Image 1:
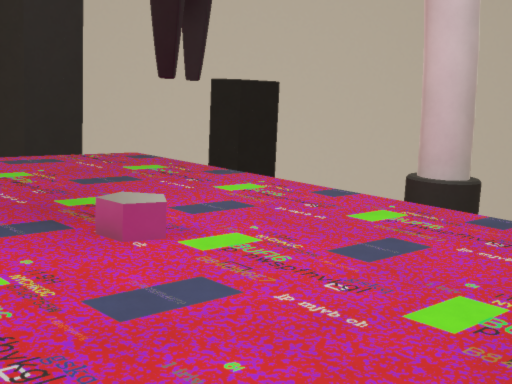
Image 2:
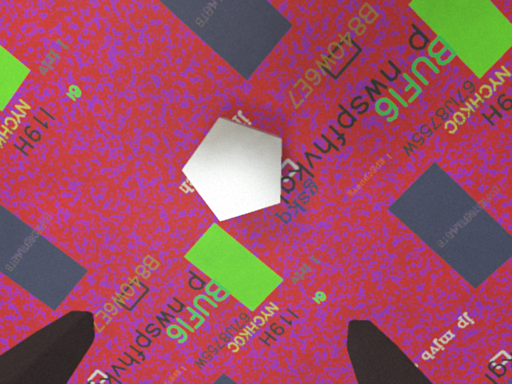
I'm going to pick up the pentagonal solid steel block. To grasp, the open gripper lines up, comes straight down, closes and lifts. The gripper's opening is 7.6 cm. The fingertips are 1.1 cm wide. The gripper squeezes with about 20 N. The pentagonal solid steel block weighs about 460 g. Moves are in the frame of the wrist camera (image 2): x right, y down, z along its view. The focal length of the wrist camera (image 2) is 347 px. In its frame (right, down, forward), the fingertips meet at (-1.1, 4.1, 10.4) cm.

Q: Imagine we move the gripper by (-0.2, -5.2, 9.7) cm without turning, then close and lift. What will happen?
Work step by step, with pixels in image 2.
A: Open fingertips: (168, 170) and (300, 174)
Their height above the table: 1.5 cm
Way in: clear.
The fingers overlap it by 1.4 cm from their tips.
Width at the pads: 5.2 cm
Once gripped, the pads press on it head-on.
Weight: about 460 g
Center of mass: (238, 167), 0.4 cm horizontally from the middle of where it's gripped
The pads can hold that.
Answer: It's held firmly, and lifts cleanly.

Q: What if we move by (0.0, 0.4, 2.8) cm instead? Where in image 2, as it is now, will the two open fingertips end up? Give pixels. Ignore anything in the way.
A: (128, 307) and (328, 313)

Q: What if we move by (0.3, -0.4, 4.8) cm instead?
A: (150, 274) and (324, 280)

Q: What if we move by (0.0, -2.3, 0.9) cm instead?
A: (107, 244) and (339, 251)

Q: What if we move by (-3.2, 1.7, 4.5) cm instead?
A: (68, 324) and (244, 329)

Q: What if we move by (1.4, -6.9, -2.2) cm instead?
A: (110, 72) and (429, 81)

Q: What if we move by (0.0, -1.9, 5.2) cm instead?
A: (148, 237) and (316, 243)
